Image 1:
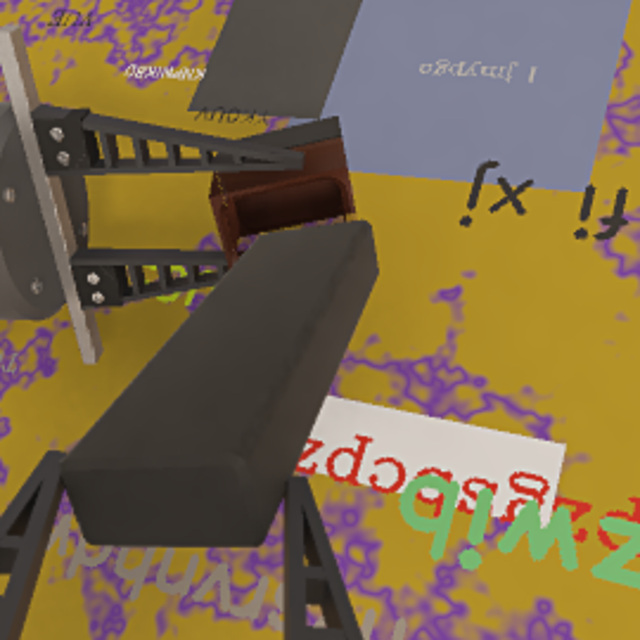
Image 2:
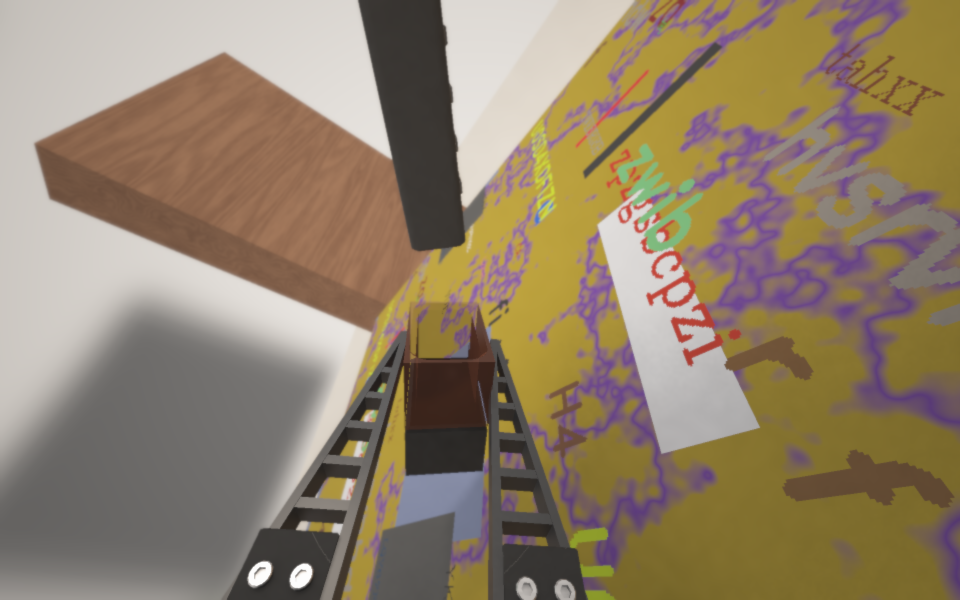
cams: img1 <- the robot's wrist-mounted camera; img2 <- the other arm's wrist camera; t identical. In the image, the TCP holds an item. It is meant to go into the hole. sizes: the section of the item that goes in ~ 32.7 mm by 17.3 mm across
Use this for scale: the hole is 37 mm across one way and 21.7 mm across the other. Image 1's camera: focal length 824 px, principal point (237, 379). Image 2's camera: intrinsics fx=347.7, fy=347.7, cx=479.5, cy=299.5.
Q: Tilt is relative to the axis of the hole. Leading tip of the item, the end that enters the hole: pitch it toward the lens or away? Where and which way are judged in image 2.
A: Toward the lens
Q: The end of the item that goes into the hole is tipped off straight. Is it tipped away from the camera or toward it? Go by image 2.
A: away
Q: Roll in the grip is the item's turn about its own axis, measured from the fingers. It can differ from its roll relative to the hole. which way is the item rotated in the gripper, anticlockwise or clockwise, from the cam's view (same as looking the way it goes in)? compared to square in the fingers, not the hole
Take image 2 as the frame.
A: anticlockwise
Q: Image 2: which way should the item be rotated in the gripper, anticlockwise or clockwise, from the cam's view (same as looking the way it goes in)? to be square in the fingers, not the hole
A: clockwise
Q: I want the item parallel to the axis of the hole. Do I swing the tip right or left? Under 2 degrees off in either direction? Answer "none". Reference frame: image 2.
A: Left
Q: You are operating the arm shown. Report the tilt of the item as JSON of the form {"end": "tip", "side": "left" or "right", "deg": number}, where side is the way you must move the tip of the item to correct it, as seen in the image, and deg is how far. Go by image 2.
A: {"end": "tip", "side": "left", "deg": 9}
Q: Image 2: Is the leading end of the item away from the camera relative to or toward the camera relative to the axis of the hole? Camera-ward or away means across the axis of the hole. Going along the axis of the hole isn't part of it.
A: Away
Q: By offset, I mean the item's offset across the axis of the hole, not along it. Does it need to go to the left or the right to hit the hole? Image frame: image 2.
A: right
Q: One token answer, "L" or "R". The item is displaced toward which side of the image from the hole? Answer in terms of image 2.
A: L
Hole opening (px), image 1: (286, 224)
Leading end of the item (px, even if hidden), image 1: (318, 255)
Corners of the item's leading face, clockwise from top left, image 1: (262, 237), (367, 222), (375, 273), (272, 285)
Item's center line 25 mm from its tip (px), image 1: (297, 287)
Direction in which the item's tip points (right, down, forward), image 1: [0.29, -0.45, 0.84]
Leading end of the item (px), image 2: (437, 227)
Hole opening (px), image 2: (447, 327)
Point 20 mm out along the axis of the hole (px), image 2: (449, 276)
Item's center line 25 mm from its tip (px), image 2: (425, 152)
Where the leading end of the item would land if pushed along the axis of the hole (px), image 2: (435, 315)
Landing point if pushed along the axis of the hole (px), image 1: (314, 205)
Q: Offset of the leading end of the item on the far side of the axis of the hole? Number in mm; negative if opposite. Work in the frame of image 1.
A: -5.7
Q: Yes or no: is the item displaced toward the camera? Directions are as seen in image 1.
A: Yes
